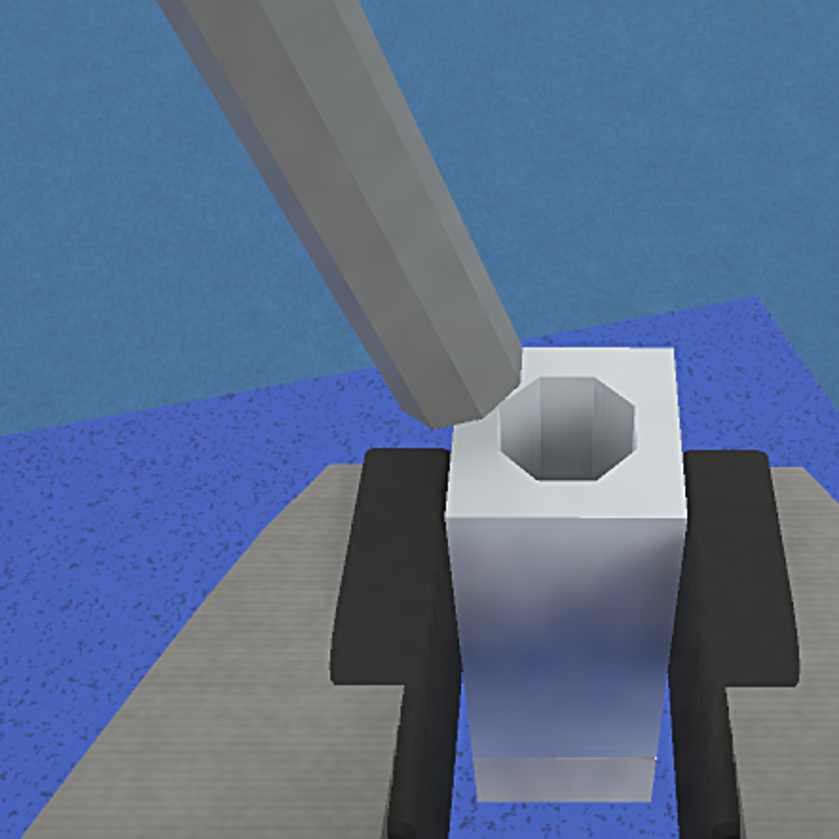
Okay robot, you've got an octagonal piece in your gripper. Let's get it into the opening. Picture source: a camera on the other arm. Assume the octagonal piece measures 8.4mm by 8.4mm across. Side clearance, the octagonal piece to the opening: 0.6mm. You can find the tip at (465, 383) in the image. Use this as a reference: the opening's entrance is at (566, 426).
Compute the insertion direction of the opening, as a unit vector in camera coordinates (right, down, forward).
[-0.01, 0.70, 0.72]
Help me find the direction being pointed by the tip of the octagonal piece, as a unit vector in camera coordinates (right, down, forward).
[0.30, 0.69, 0.66]
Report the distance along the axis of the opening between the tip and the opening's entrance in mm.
4.3 mm
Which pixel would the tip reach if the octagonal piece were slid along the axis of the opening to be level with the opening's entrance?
(468, 425)
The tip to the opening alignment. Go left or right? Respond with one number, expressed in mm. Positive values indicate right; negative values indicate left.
6.9
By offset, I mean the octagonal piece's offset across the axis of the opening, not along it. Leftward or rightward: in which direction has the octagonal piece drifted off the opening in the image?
Leftward
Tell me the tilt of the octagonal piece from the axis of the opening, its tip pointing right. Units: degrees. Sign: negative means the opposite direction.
18
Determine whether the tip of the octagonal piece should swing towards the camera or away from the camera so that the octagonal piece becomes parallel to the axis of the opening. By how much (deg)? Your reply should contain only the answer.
Away, 4°
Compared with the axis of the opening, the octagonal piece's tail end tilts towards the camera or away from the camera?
Away
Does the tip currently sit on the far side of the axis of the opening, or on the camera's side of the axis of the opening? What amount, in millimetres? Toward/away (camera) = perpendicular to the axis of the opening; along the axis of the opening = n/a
Far side, 0.5 mm
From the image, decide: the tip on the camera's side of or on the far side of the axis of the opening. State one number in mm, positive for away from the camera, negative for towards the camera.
0.5
